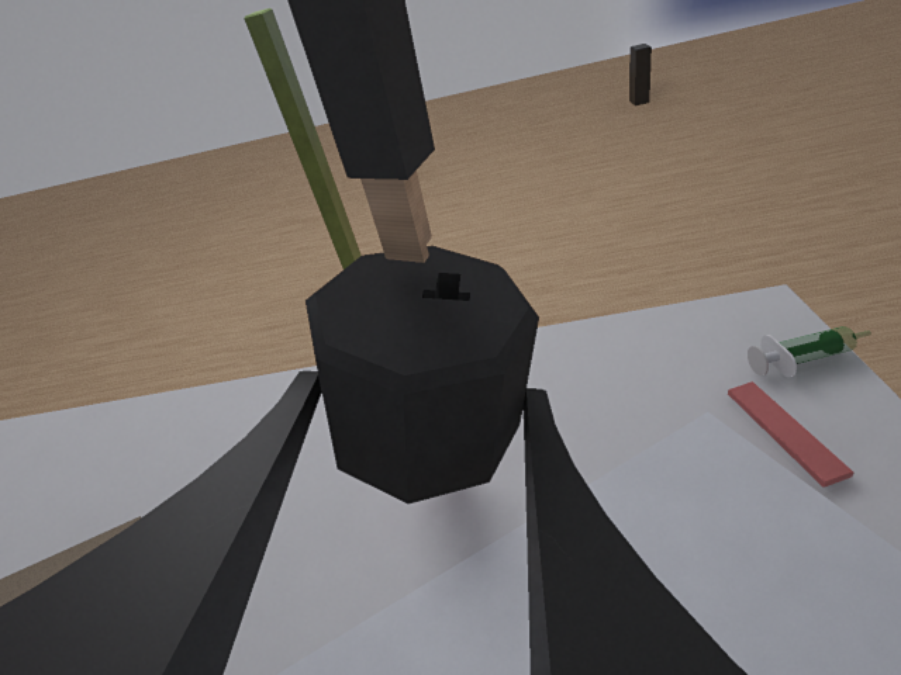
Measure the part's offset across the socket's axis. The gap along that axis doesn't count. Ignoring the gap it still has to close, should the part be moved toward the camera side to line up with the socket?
Yes
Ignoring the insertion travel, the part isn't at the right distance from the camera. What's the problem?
It's too far from the camera.
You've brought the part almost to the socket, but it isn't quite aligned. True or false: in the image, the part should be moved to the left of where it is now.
False
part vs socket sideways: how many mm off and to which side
5.1 mm, left
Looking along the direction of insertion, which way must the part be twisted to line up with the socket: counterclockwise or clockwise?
counterclockwise
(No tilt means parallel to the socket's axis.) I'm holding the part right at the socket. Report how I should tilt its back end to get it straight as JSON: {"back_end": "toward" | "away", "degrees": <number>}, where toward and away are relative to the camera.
{"back_end": "away", "degrees": 2}
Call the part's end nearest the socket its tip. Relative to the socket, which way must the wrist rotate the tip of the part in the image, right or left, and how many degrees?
Left, 12 degrees
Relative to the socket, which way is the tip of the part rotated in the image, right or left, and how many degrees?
Right, 12 degrees
